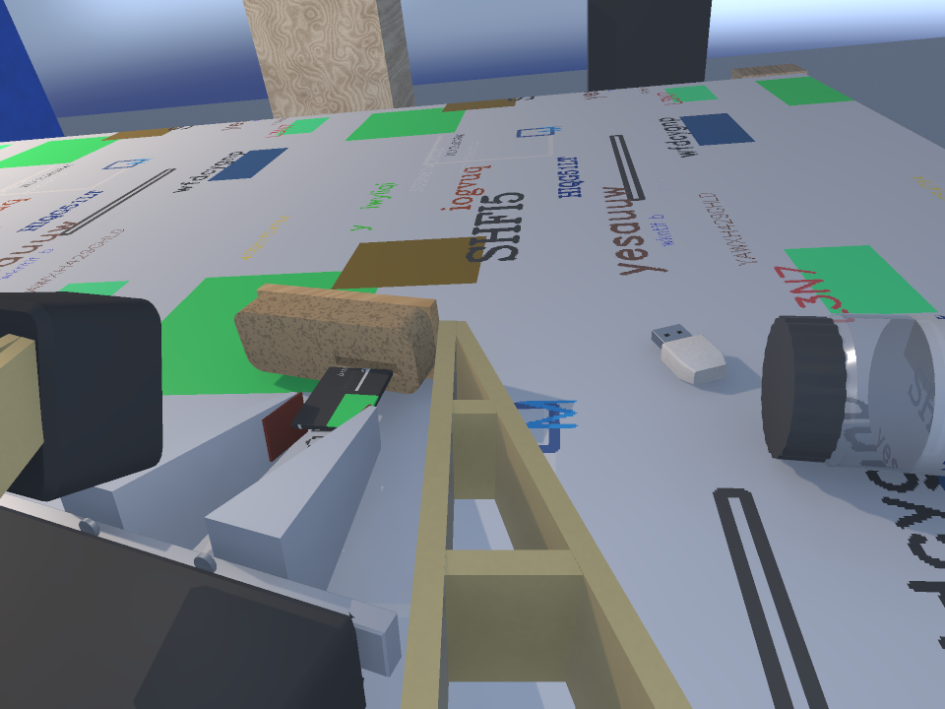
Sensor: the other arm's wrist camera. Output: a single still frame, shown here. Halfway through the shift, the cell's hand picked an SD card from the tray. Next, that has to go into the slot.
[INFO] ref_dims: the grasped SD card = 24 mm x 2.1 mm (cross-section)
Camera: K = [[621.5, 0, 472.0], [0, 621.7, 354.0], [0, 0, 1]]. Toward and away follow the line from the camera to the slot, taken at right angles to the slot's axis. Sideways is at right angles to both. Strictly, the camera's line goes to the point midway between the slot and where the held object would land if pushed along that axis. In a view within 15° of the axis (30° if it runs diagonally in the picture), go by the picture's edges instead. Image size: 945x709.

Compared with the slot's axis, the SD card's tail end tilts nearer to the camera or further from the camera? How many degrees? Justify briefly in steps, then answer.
If it were straight, the SD card would be seen about 48° from end-on
It's seen about 42° from end-on
Its tail end leans 48 - 42 = 6° nearer to the camera, so its leading end points further from the camera
=> 6° nearer

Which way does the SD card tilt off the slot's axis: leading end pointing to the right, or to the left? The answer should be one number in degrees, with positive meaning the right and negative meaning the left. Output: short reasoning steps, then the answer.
Leading end at x=361, y=370
30 mm back along its center line: x=328, y=424
If it were straight, that would be at x=315, y=422
The difference has a component of 11.0 px to the right
At about 3.14 px/mm, that's 11.0 / 3.14 = 3.5 mm
Its tail end leans asin(3.5 / 30) = 7° that way, so its leading end points to the left
=> -7

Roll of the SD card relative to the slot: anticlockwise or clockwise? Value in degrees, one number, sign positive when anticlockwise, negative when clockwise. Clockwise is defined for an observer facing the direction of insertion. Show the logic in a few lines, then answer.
Across its leading end, its midline runs from x=330, y=368 to x=392, y=371
Matched to the slot, that would run from x=330, y=369 to x=392, y=371
So it's rolled about 1° clockwise
=> -1
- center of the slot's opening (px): x=364, y=365
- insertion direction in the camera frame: [0.36, -0.54, 0.76]
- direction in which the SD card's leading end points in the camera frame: [0.20, -0.56, 0.81]
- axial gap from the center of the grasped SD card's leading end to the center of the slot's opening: 2.9 mm
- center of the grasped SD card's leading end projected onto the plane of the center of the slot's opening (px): x=365, y=365
